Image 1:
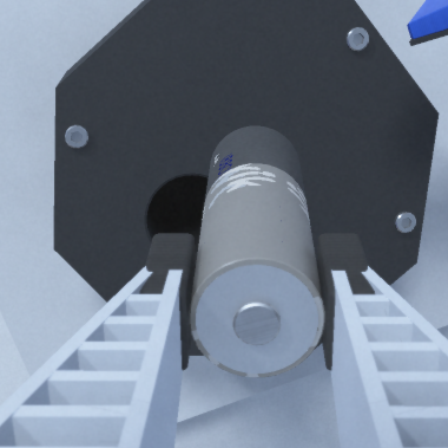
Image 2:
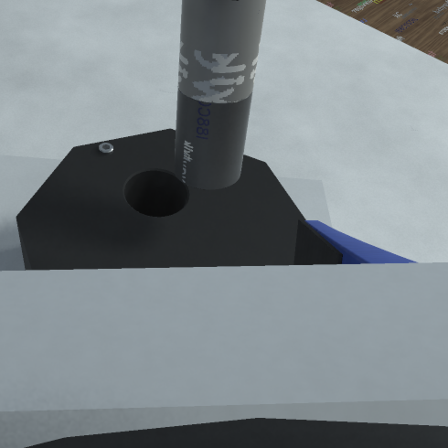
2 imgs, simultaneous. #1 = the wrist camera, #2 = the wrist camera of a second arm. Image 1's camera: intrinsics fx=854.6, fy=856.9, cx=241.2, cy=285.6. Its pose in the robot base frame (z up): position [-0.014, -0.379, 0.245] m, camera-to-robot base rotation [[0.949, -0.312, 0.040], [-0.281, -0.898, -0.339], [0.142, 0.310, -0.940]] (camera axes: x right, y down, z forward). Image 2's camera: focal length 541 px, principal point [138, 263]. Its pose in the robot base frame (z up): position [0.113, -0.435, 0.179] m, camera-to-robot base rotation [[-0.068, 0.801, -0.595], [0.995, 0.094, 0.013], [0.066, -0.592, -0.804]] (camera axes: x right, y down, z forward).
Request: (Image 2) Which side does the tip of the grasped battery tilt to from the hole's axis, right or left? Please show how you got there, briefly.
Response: Tip at [207, 171]
30 mm back along its center line: [217, 64]
If it were straight, that would be at [228, 77]
The difference has a component of 12.7 px left
At about 4.28 px/mm, that's 12.7 / 4.28 = 3.0 mm
Its rear end leans asin(3.0 / 30) = 6° that way, so its tip points right
=> right
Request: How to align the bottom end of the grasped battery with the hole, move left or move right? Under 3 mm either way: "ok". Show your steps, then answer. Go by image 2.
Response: Tip at [207, 171], hole at [156, 191]
Gap along the axis ≈ 25.3 mm
Pushed straight in, it lands at [193, 230]
Its miss has a component of 43.4 px right
Scale that way ≈ 3.12 px/mm
Offset = 43.4 / 3.12 = 13.9 mm
=> left
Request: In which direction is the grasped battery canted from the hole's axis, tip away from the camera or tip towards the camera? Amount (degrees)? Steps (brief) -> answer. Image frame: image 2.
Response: Tip at [207, 171]
30 mm back along its center line: [217, 64]
If it were straight, that would be at [228, 77]
The difference has a component of 12.8 px away from the camera
At about 2.48 px/mm, that's 12.8 / 2.48 = 5.2 mm
Its rear end leans asin(5.2 / 30) = 10° that way, so its tip points towards the camera
=> towards, 10 degrees
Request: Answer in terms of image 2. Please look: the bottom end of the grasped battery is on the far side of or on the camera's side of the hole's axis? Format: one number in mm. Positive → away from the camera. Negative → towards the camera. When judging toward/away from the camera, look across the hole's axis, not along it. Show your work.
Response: Image 2: tip at [207, 171], hole at [156, 191]
Image 1: tip at [255, 169], hole at [191, 220]
Let g be the gap along the axis, d the offset away from image 2's camera, and s the offset to the right in image 2
s ≈ 13.9 mm
In image 2 it looks 7.2 mm out along the axis: 0.7 g + 0.72 d - 0.04 s = 7.2
In image 1 it looks 15.5 mm across the axis (right is positive): -0.99 d + 0.13 s = 15.5
Solving: g = 25.3 mm, d = -13.8 mm
=> -13.8
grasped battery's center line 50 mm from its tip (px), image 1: [256, 273]
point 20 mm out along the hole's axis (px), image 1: [199, 242]
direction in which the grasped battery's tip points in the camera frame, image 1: [0.01, -0.43, 0.90]
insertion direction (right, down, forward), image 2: [-0.07, 0.59, 0.80]
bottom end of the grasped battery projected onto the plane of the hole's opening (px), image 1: [237, 149]
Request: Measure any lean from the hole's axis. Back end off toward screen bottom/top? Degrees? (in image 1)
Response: Toward screen bottom, 7°
